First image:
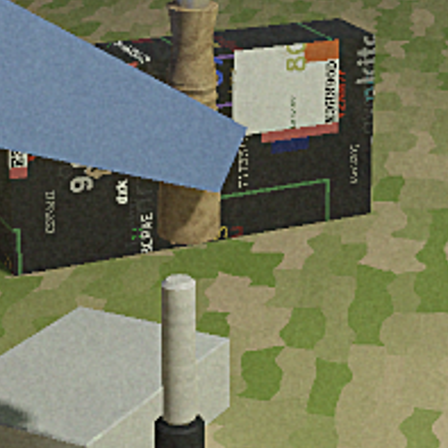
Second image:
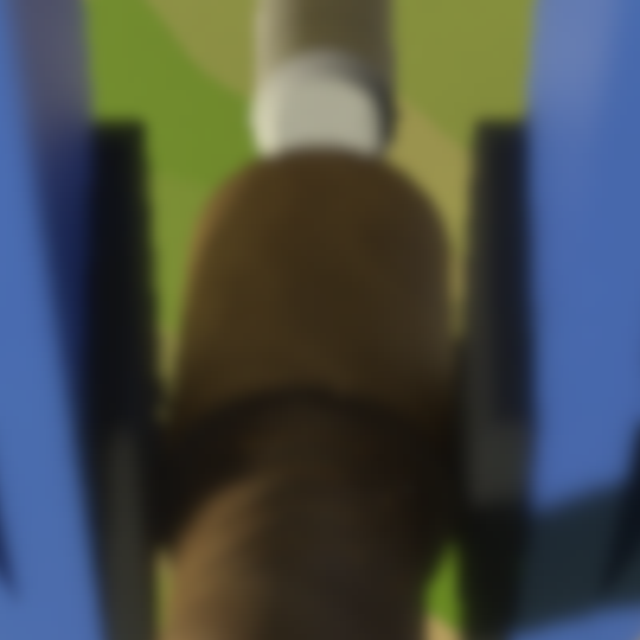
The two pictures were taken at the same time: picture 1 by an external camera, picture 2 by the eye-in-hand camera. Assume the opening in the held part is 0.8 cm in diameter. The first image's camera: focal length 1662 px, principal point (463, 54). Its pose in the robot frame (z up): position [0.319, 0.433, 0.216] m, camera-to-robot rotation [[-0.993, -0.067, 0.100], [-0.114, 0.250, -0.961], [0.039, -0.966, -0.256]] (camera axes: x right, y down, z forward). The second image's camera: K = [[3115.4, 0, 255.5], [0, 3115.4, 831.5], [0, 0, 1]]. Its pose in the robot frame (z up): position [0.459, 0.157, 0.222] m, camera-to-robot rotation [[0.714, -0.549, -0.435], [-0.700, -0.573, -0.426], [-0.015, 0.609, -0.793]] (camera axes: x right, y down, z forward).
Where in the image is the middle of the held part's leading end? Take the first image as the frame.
(188, 233)
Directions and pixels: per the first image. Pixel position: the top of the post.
(178, 279)
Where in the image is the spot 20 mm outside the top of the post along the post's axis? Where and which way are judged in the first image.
(178, 192)
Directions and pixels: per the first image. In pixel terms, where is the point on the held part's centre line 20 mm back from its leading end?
(190, 146)
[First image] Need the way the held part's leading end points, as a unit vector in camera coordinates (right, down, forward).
[-0.06, 0.96, 0.28]
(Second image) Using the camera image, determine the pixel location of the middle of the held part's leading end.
(321, 264)
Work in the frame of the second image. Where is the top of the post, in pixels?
(326, 128)
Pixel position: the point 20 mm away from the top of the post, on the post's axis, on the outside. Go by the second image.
(327, 316)
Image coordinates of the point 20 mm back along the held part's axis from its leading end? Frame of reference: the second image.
(307, 477)
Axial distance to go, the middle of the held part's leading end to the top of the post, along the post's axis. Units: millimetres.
10 mm
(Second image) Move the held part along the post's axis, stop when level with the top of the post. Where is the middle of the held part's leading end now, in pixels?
(321, 172)
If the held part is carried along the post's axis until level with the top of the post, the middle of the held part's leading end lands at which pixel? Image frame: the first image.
(188, 276)
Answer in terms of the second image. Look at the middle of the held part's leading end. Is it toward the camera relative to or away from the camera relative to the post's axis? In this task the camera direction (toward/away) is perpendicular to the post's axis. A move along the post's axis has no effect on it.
away
